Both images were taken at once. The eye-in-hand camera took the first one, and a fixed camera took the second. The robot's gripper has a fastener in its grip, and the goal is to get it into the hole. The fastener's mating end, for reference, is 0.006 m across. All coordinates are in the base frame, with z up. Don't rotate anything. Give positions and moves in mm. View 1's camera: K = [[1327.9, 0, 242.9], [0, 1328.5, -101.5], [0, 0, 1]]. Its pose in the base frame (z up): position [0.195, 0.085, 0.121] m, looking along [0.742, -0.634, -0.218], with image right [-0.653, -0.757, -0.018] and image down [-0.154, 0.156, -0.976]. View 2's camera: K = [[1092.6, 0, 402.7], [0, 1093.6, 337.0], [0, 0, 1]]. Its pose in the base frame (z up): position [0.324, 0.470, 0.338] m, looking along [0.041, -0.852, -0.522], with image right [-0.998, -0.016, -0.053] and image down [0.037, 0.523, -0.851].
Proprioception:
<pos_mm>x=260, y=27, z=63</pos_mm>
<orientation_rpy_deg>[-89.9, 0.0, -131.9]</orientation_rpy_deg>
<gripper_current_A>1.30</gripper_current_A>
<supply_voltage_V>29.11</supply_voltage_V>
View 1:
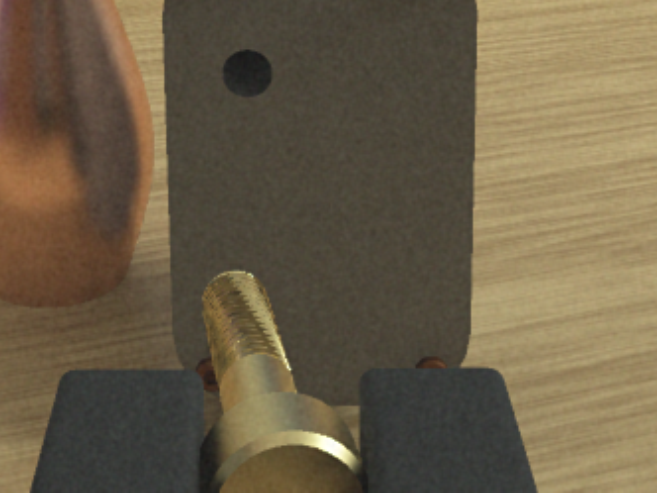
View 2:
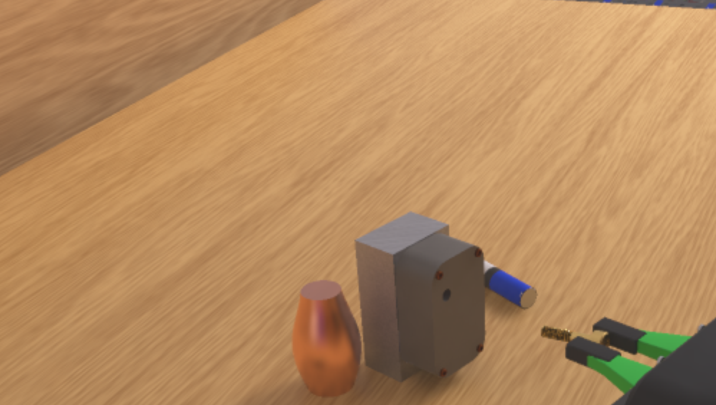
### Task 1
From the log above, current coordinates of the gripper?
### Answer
x=260, y=27, z=63
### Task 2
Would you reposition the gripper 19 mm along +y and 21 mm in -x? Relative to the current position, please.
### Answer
x=-21, y=19, z=0
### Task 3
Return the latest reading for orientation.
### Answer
[-89.9, 0.0, -131.9]
